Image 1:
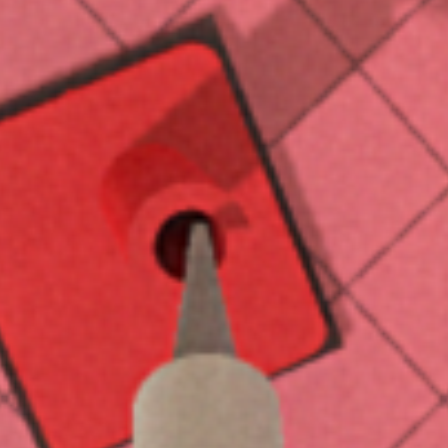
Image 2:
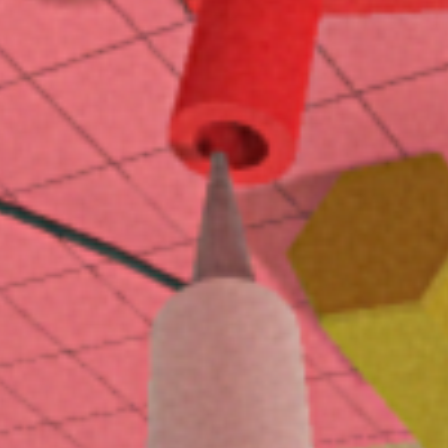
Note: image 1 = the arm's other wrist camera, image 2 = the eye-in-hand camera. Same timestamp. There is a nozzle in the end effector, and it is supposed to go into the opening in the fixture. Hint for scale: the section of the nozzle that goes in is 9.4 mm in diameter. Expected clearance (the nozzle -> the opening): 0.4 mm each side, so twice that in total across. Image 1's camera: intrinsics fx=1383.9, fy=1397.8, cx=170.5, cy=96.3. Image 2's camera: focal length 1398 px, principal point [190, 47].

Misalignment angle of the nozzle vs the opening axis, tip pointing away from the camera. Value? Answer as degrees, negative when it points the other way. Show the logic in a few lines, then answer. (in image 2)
If it were straight, the nozzle would be seen about 53° from end-on
It's seen about 31° from end-on
Its tail end leans 53 - 31 = 22° towards the camera, so its tip points away from the camera
=> 22
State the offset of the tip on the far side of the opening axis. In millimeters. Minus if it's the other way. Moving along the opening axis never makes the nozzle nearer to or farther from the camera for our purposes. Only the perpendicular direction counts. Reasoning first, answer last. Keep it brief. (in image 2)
Image 2: tip at [218, 157], opening at [231, 145]
Image 1: tip at [199, 228], opening at [190, 246]
Let g be the gap along the axis, d the offset away from image 2's camera, and s the offset to the right in image 2
s ≈ -1.3 mm
In image 2 it looks 1.9 mm out along the axis: 0.79 g + 0.62 d = 1.9
In image 1 it looks -1.0 mm out along the axis: 0.24 g - 0.78 d - 0.57 s = -1.0
Solving: g = 0.5 mm, d = 2.4 mm
=> 2.4
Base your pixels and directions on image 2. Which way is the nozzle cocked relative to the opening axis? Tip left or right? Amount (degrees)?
8 degrees left
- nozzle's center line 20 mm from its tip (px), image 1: [203, 317]
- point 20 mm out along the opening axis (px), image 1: [214, 277]
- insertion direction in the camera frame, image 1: [-0.13, -0.08, 0.99]
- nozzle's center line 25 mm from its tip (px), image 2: [222, 268]
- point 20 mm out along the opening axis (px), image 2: [204, 271]
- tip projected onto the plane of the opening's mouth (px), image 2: [219, 153]
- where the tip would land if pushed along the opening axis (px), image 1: [199, 228]
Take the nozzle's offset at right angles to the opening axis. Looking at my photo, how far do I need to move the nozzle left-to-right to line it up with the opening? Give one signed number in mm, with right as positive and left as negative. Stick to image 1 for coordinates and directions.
-1.2 mm
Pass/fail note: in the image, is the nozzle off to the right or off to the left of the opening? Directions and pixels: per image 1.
Off to the right
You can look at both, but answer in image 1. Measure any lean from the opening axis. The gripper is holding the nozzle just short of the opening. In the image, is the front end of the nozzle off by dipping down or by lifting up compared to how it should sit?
up
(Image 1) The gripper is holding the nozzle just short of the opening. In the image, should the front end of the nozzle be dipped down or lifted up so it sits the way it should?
down
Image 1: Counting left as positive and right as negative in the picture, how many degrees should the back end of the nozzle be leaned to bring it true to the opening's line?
-7°
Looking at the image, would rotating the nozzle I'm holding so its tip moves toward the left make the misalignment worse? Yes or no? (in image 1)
No
